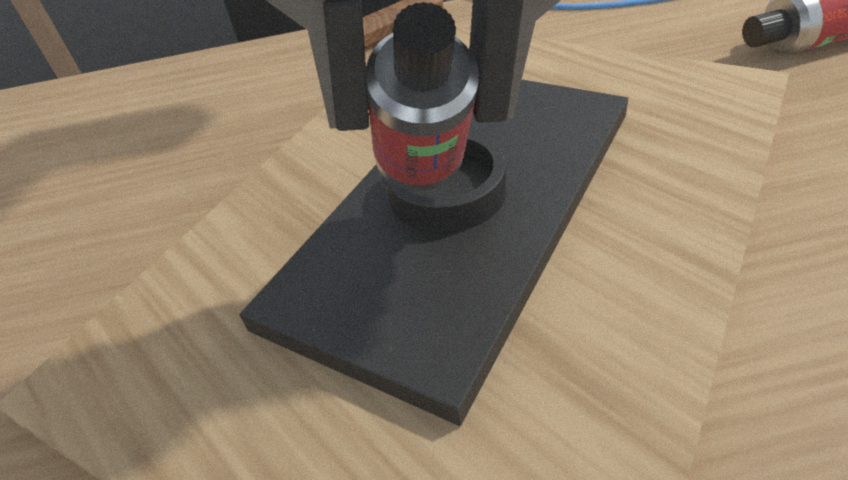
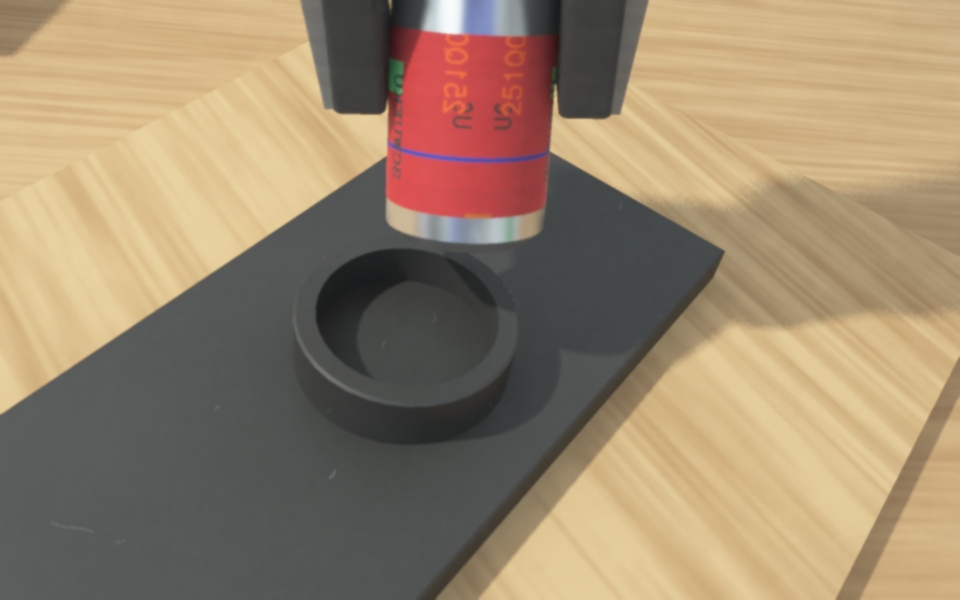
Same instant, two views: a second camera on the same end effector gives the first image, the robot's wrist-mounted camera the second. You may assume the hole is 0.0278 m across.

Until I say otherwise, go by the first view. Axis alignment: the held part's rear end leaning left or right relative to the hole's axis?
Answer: right
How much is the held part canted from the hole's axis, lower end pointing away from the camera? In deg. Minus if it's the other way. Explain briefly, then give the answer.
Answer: If it were straight, the held part would be seen about 54° from end-on
It's seen about 28° from end-on
Its rear end leans 54 - 28 = 26° toward the camera, so its lower end points away from the camera
Answer: 26
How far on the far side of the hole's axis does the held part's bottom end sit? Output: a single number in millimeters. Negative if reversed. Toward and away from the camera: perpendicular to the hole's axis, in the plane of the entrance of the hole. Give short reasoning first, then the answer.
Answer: The first view: lower end at (418, 153), hole at (444, 165)
The second view: lower end at (464, 233), hole at (408, 312)
Let g be the gap along the axis, d the offset away from the first view's camera, and s the offset to the right in the first view
s ≈ -6.5 mm
In the first view it looks 4.0 mm out along the axis: 0.79 g + 0.61 d + 0.01 s = 4.0
In the second view it looks 12.7 mm out along the axis: 0.67 g - 0.74 d + 0.02 s = 12.7
Solving: g = 10.9 mm, d = -7.5 mm
Answer: -7.5
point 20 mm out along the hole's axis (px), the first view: (437, 104)
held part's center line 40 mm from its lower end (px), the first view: (423, 57)
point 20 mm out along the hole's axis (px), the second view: (421, 214)
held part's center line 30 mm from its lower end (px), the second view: (474, 23)
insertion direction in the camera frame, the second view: [-0.14, 0.67, 0.73]
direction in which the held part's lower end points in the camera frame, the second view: [-0.05, 0.94, 0.34]
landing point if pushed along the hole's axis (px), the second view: (455, 284)
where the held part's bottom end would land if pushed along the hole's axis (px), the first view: (423, 185)
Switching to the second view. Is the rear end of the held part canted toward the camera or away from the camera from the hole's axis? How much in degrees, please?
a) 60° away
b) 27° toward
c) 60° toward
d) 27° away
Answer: d
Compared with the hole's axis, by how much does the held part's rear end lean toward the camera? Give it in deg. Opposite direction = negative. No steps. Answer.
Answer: -27
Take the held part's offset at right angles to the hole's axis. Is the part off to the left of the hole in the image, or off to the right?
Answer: It's off to the right.
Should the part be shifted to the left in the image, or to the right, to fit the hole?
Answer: It should be shifted to the left.
